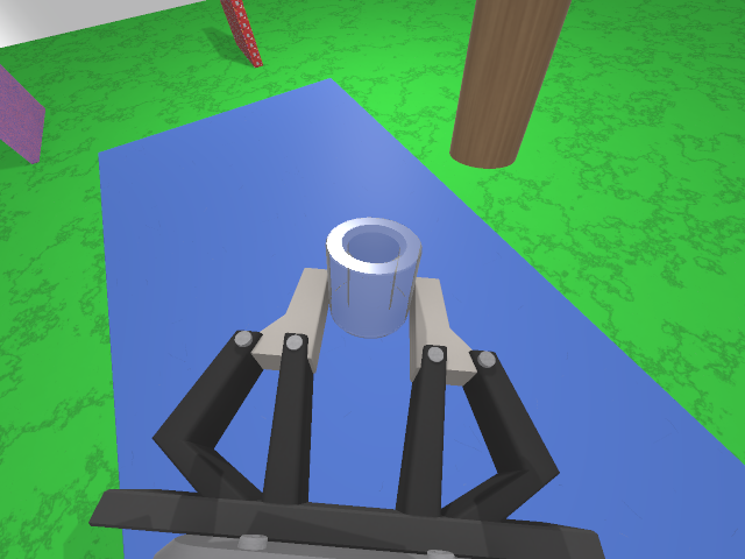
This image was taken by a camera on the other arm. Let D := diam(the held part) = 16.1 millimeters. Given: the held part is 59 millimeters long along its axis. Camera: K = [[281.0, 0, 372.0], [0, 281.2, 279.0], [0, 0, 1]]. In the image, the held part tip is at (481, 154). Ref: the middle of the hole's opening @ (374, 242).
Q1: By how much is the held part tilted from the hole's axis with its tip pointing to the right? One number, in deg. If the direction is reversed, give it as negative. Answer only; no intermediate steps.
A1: 4
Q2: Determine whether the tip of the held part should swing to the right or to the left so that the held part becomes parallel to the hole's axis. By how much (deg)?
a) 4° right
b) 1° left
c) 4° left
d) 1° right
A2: c
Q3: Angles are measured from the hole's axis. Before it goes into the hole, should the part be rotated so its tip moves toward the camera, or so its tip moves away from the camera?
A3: It should be rotated so its tip moves toward the camera.
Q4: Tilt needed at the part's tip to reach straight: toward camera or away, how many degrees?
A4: Toward, 4°
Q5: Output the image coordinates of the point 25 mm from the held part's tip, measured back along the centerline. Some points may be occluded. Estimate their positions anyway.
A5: (516, 19)
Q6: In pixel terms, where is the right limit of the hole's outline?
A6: (400, 247)
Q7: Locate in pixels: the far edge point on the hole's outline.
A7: (379, 228)
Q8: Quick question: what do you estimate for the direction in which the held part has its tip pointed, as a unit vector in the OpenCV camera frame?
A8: [0.02, 0.69, 0.73]
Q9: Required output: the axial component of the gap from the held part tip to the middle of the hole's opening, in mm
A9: 29.6 mm
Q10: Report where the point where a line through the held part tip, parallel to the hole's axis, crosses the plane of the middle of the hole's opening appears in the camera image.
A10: (452, 248)
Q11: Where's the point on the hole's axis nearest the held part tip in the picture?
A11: (381, 146)
